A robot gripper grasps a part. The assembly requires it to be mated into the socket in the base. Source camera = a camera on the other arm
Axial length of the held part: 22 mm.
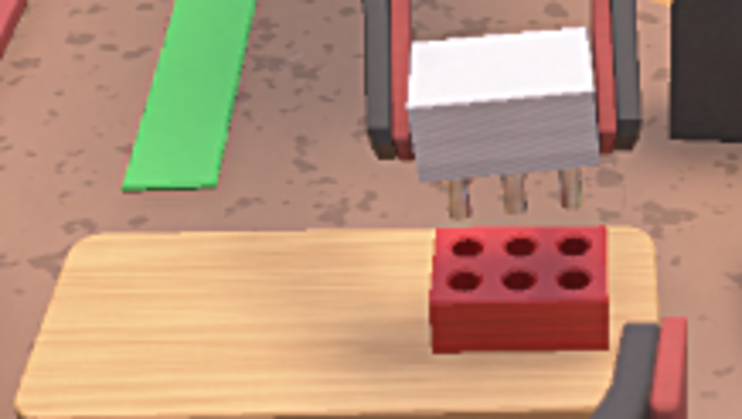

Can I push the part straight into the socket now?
Not yet. Swing the part's back end 4° right, pivoting on its lower end. Twist it 3° clockwise, as seen from its back end. Then push it straight in.

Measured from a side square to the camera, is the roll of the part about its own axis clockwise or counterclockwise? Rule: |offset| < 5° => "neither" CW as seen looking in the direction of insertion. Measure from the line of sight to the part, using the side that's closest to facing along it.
neither
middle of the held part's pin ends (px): (515, 192)
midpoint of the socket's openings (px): (520, 261)
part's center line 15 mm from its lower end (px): (504, 105)
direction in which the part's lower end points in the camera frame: [0.04, 0.82, 0.57]
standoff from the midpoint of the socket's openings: 12.7 mm
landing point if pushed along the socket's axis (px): (518, 261)
